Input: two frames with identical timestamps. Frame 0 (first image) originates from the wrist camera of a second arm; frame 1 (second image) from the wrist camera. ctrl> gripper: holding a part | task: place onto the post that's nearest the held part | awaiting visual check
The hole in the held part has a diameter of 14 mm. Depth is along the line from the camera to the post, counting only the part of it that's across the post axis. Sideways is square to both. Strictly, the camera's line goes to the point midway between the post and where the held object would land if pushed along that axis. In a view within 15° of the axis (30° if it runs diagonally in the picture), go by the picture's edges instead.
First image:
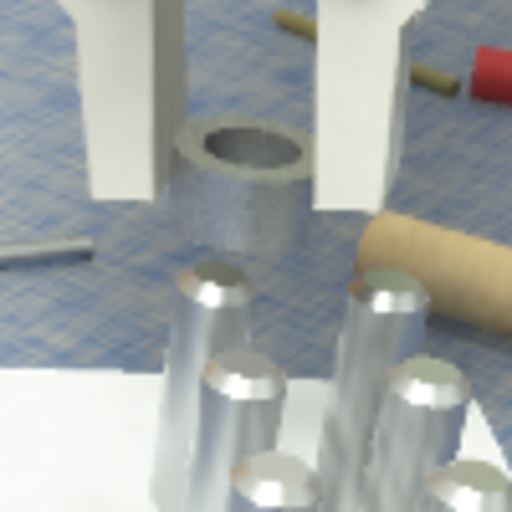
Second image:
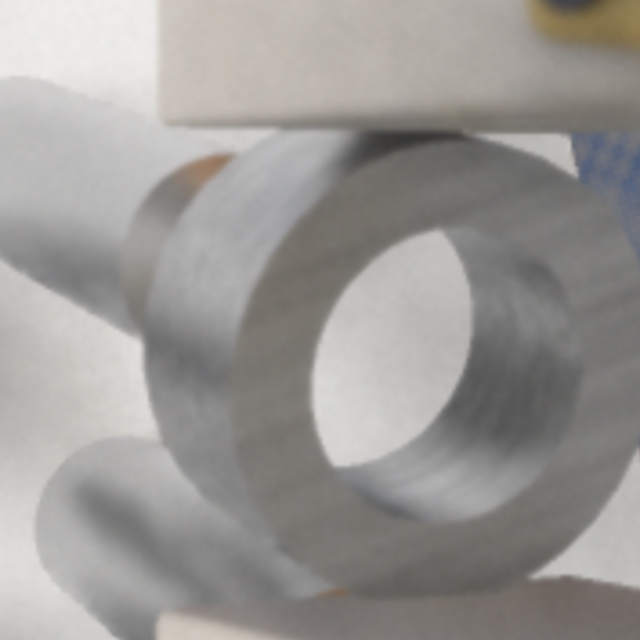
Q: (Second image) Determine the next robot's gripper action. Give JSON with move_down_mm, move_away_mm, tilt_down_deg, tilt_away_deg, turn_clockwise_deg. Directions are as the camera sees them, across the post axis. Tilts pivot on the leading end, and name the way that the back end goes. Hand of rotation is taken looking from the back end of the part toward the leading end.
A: {"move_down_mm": -0.5, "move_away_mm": -3.3, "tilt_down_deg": 1, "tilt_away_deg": 0, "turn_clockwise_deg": 0}

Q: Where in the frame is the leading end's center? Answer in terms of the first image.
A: (241, 220)

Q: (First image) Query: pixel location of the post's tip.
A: (218, 273)

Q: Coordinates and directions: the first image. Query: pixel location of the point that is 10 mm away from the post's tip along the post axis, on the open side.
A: (228, 212)

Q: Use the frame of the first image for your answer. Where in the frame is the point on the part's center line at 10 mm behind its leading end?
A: (250, 157)

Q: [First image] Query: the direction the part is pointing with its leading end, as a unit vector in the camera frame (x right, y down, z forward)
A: [-0.06, 0.87, 0.48]

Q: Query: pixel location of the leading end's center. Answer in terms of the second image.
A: (347, 330)

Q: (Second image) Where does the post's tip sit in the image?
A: (239, 269)

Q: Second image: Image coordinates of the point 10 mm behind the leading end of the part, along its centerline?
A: (435, 369)

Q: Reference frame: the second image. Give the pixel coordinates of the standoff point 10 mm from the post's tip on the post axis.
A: (314, 304)

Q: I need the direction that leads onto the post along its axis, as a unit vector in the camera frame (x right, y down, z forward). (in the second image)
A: [-0.41, -0.15, 0.90]

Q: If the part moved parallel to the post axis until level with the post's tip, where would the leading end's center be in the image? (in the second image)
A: (288, 302)

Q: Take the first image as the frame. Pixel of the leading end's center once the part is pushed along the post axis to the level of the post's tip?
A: (234, 267)

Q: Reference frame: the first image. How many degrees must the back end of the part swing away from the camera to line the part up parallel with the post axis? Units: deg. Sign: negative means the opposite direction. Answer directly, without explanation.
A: -1
